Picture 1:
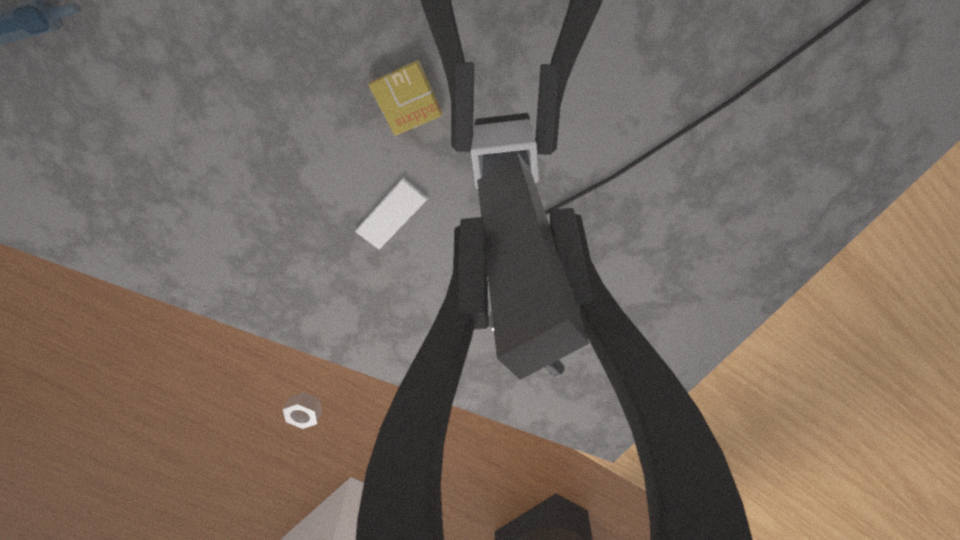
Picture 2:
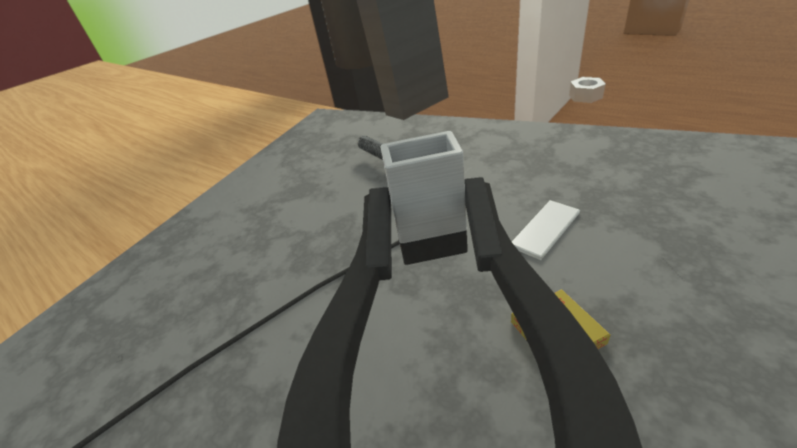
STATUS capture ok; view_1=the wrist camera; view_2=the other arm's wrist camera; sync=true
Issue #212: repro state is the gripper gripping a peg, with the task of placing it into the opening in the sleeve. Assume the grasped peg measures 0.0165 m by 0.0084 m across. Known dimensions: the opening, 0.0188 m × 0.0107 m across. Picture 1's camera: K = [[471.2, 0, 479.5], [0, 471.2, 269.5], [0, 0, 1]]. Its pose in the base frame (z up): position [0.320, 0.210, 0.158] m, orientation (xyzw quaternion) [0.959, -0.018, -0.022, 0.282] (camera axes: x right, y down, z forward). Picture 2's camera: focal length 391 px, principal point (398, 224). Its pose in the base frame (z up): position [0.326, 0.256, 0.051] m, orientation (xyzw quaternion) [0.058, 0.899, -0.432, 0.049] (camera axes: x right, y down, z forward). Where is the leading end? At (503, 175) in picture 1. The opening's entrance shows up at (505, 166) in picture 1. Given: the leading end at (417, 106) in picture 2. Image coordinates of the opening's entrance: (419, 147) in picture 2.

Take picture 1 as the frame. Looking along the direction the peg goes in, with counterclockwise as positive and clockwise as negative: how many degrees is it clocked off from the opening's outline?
30°
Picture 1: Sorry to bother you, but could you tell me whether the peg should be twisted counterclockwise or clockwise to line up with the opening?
Clockwise
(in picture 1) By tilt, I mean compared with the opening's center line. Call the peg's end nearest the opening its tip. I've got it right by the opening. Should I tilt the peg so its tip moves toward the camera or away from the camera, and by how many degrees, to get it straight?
Tip away from the camera, 4°
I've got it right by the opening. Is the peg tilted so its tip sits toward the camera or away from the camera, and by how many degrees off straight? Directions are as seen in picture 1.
Tip toward the camera, 4°
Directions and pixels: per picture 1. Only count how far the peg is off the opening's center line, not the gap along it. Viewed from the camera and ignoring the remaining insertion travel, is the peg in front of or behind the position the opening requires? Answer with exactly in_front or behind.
in_front
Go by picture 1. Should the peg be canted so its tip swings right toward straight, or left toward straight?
Right
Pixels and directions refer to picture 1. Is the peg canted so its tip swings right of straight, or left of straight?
Left
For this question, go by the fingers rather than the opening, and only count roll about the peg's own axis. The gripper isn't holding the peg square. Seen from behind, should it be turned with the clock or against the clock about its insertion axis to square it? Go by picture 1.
It should be turned with the clock.
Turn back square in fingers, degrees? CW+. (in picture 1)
+30°
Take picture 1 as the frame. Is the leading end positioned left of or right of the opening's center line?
left
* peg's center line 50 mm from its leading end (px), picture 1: (522, 259)
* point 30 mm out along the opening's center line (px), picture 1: (507, 200)
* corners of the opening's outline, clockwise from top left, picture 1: (477, 155), (530, 149), (531, 177), (481, 182)
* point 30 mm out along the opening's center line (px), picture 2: (407, 45)
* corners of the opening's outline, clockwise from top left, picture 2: (387, 145), (445, 134), (454, 149), (392, 162)
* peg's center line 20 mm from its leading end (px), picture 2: (401, 30)
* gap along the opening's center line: 14.1 mm
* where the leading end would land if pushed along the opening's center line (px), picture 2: (422, 150)
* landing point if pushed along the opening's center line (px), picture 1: (503, 160)
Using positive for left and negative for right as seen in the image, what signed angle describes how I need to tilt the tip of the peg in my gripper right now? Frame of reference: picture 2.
4°
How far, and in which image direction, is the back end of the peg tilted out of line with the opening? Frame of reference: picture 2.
4° to the left
